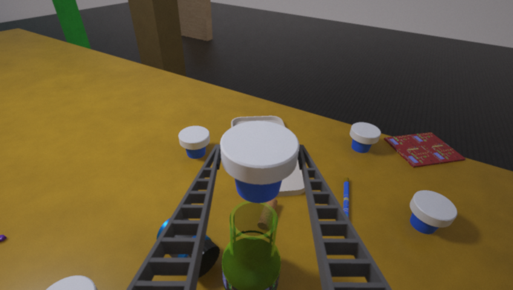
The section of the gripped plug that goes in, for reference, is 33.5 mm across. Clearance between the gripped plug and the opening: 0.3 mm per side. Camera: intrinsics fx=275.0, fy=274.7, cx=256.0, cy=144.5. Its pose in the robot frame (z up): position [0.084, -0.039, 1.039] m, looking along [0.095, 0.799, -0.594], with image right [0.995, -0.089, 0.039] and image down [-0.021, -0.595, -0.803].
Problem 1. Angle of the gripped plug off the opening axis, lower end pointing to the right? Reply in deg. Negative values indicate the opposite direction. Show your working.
Lower end at (258, 186)
30 mm back along its center line: (259, 151)
If it were straight, that would be at (260, 151)
The difference has a component of 0.7 px to the left
At about 1.64 px/mm, that's 0.7 / 1.64 = 0.4 mm
Its back end leans asin(0.4 / 30) = 1° that way, so its lower end points to the right
Answer: 1
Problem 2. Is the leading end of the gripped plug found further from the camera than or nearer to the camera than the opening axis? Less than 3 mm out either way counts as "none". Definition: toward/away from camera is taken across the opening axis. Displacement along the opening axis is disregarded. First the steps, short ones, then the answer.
Lower end at (258, 186), opening at (253, 218)
Gap along the axis ≈ 50.3 mm
Pushed straight in, it lands at (255, 232)
Its miss has a component of 13.8 px nearer to the camera
Scale that way ≈ 1.03 px/mm
Offset = 13.8 / 1.03 = 13.4 mm
Answer: Nearer
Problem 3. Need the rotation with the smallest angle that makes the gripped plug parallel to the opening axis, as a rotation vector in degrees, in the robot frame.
[0, 1, 0]
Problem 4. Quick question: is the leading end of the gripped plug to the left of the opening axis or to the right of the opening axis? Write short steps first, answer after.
Lower end at (258, 186), opening at (253, 218)
Gap along the axis ≈ 50.3 mm
Pushed straight in, it lands at (255, 232)
Its miss has a component of 2.3 px to the right
Scale that way ≈ 1.24 px/mm
Offset = 2.3 / 1.24 = 1.9 mm
Answer: Right
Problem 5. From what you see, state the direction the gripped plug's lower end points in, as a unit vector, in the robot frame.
[0.01, 0.00, -1.00]
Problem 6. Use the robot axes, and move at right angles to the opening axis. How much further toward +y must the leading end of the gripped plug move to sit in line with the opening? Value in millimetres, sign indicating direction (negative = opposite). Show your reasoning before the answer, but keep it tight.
Move to the right ≈ -1.9 mm, along [0.99, -0.13, 0.00]
Move further from the camera ≈ 13.4 mm, along [0.13, 0.99, 0.00]
y: -1.9 × -0.13 + 13.4 × 0.99 = 13.5 mm
Answer: 13.5
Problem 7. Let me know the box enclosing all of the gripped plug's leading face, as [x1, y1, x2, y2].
[236, 172, 279, 203]
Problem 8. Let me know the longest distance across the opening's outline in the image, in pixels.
41
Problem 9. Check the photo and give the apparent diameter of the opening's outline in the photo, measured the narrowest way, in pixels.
33
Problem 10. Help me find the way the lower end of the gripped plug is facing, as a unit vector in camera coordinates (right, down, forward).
[-0.02, 0.80, 0.60]
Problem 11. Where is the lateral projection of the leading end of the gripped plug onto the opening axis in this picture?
(256, 173)
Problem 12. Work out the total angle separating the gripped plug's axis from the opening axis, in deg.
1
